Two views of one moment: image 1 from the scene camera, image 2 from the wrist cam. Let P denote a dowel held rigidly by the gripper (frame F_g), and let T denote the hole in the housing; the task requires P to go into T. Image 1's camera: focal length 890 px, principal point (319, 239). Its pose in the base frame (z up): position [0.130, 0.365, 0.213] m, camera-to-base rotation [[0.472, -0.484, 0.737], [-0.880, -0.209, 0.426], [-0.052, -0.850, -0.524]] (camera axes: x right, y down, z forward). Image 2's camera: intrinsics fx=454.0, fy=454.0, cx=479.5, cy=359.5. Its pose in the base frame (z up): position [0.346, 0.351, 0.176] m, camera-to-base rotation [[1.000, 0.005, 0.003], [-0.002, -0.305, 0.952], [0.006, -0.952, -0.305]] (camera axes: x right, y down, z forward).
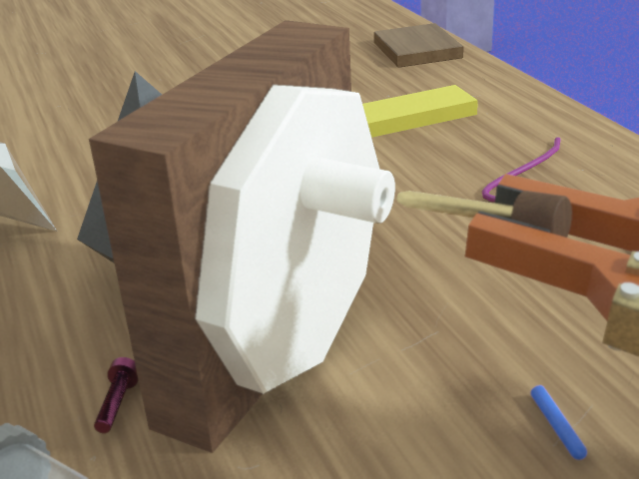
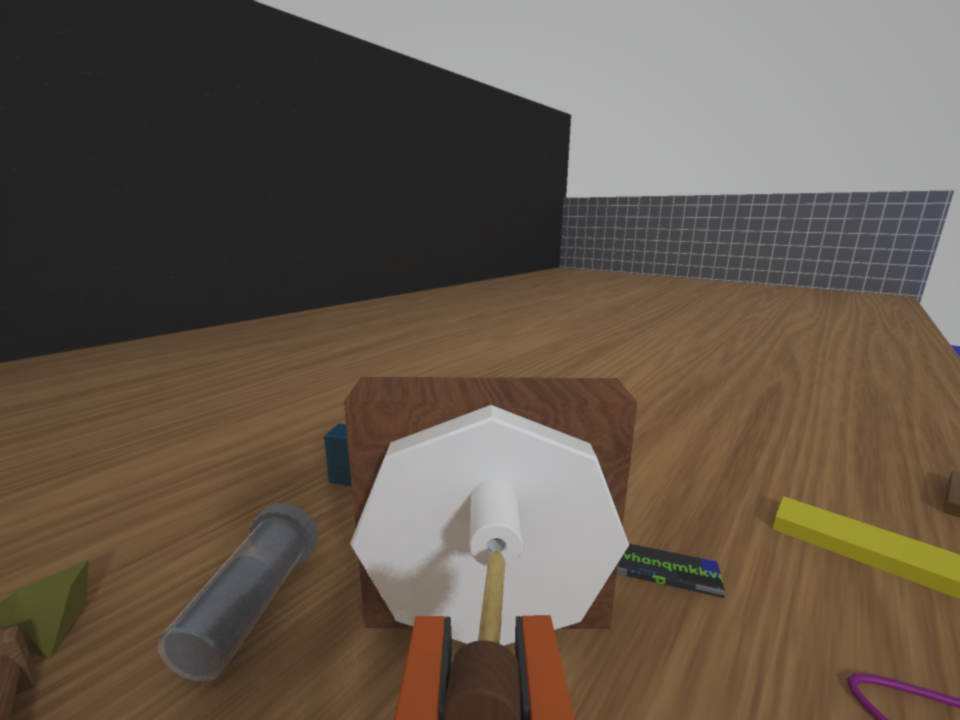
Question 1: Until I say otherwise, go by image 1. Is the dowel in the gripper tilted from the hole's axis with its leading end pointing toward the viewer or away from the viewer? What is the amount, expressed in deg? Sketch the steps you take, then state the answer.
If it were straight, the dowel would be seen about 69° from end-on
It's seen about 61° from end-on
Its back end leans 69 - 61 = 8° toward the viewer, so its leading end points away from the viewer
So: away, 8°
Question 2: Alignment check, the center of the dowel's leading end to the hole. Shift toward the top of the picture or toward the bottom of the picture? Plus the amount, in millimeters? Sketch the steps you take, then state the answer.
Leading end at (399, 197), hole at (384, 197)
Gap along the axis ≈ 5.2 mm
Pushed straight in, it lands at (384, 194)
Its miss has a component of 3.2 px toward the top of the picture
Scale that way ≈ 3.19 px/mm
Offset = 3.2 / 3.19 = 1.0 mm
So: down, 1.0 mm
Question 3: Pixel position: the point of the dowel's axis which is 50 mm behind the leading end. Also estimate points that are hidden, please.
(554, 221)
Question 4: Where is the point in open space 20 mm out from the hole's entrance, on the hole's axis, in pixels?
(444, 210)
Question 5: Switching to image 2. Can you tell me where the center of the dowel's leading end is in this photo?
(497, 555)
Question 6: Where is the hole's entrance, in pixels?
(496, 547)
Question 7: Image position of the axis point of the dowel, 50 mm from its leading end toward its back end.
(482, 711)
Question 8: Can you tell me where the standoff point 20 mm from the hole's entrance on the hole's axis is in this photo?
(498, 597)
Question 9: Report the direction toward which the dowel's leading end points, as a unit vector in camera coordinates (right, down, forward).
[0.10, -0.20, 0.98]
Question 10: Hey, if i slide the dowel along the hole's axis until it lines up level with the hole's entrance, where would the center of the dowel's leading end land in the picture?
(496, 544)
